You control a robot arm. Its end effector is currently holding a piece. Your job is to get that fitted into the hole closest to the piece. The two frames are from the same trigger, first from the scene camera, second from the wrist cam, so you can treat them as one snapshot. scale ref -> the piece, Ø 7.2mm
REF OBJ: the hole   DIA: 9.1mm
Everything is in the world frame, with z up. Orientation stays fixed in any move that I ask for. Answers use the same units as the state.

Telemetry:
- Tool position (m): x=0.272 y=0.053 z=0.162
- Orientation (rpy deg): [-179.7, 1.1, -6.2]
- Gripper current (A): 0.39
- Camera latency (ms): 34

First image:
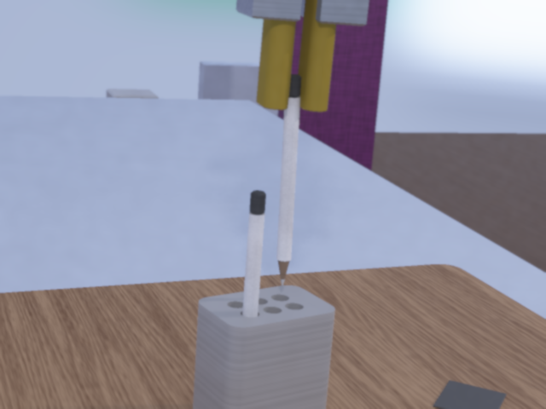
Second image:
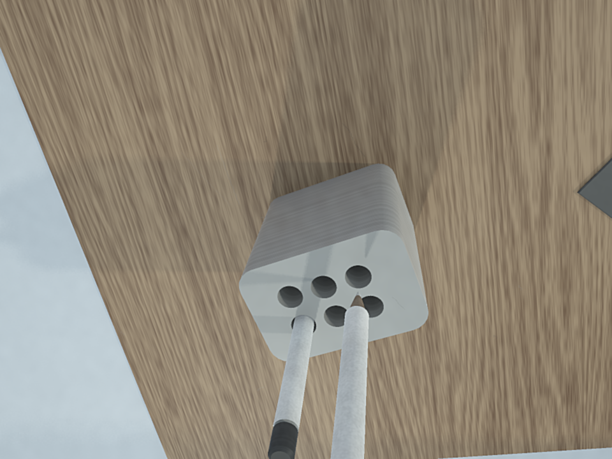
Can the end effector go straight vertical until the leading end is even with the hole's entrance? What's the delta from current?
x=0.000 y=0.000 z=-0.007
